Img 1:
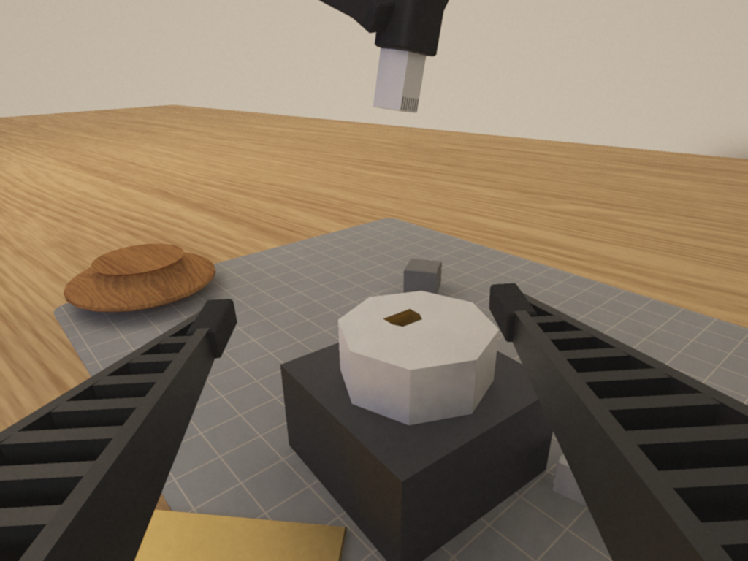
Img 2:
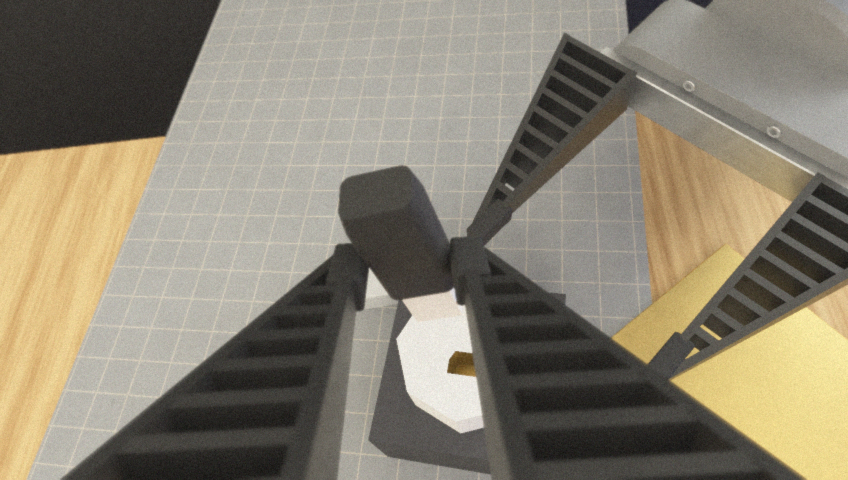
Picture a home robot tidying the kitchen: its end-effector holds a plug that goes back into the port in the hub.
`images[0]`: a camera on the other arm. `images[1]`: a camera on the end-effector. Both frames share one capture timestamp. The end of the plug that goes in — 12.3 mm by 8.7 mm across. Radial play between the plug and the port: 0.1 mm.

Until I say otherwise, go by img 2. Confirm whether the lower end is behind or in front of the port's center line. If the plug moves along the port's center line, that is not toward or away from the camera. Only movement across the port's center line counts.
In front
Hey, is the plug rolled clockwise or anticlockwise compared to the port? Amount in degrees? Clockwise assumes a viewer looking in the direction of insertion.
13.0 deg anticlockwise
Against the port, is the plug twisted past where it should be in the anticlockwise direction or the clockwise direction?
anticlockwise
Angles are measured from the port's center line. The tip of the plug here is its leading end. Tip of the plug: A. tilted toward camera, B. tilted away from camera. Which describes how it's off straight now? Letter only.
A
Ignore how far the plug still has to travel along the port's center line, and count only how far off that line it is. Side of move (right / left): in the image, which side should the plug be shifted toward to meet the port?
Right
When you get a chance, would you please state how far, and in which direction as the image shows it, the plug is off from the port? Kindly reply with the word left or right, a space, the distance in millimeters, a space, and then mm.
left 2 mm
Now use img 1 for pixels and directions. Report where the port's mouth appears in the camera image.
(404, 318)
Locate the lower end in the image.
(397, 110)
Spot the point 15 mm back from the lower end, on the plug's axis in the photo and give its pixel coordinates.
(405, 55)
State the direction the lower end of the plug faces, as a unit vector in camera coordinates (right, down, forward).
[-0.14, 0.92, 0.38]
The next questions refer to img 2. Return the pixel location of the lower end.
(439, 304)
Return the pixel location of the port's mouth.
(465, 363)
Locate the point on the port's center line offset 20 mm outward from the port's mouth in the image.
(460, 345)
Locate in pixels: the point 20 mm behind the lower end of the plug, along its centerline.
(417, 266)
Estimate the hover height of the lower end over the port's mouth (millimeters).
68
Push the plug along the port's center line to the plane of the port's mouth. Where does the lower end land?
(462, 377)
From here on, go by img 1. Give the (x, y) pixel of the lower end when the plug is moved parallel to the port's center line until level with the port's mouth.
(395, 312)
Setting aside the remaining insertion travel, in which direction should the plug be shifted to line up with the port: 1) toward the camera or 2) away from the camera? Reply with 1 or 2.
1
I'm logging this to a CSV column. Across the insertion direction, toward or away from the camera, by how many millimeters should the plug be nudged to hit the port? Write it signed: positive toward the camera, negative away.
4
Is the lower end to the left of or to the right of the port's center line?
Left
